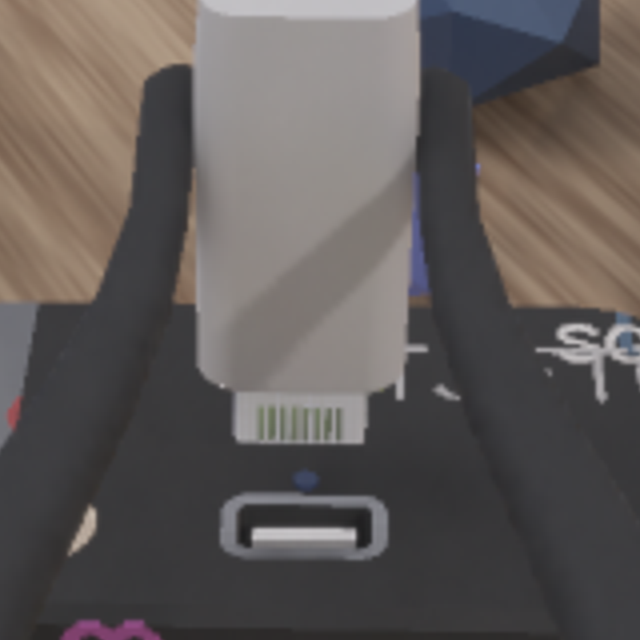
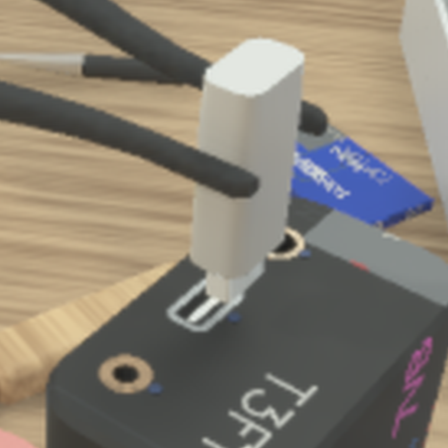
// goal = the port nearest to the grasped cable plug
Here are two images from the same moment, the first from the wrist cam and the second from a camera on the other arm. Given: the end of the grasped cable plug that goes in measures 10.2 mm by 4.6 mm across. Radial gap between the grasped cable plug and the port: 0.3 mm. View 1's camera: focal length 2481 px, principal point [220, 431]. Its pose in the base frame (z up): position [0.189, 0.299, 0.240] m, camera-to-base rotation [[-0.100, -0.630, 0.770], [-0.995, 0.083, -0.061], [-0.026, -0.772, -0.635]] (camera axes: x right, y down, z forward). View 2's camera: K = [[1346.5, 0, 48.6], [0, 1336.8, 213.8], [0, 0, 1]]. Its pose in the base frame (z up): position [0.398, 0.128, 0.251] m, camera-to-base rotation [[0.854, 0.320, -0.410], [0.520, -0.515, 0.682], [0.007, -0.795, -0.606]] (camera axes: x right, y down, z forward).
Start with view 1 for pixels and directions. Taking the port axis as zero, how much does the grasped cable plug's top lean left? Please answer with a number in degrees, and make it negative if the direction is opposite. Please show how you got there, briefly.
Tip at [299, 427]
30 mm back along its center line: [305, 105]
If it were straight, that would be at [297, 104]
The difference has a component of 8.3 px right
At about 13.95 px/mm, that's 8.3 / 13.95 = 0.6 mm
Its top leans asin(0.6 / 30) = 1° that way, so its tip points left
Answer: -1

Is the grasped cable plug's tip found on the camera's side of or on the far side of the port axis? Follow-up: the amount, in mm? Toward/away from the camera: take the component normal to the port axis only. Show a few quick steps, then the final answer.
View 1: tip at [299, 427], port at [304, 526]
View 2: tip at [234, 283], port at [205, 304]
Let g be the gap along the axis, d the offset away from view 1's camera, and s the offset to the right in view 1
s ≈ -0.3 mm
In view 1 it looks 7.9 mm out along the axis: 0.75 g + 0.66 d = 7.9
In view 2 it looks 3.8 mm out along the axis: 0.76 g - 0.32 d - 0.57 s = 3.8
Solving: g = 6.6 mm, d = 4.4 mm
Answer: 4.4 mm to the far side

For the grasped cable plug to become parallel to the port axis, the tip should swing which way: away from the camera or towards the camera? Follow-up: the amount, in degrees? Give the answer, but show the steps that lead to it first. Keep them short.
If it were straight, the grasped cable plug would be seen about 51° from end-on
It's seen about 50° from end-on
Its top leans 51 - 50 = 1° towards the camera, so its tip points away from the camera
Answer: 1° towards
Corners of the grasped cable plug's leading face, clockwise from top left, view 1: [236, 407], [364, 410], [364, 447], [234, 444]
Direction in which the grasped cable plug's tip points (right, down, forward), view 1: [0.01, 0.77, 0.64]
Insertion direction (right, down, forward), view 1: [0.03, 0.77, 0.64]
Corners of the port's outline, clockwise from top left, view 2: [172, 314], [211, 280], [238, 294], [199, 328]
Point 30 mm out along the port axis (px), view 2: [221, 151]
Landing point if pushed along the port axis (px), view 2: [230, 314]
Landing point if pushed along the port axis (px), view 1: [300, 490]
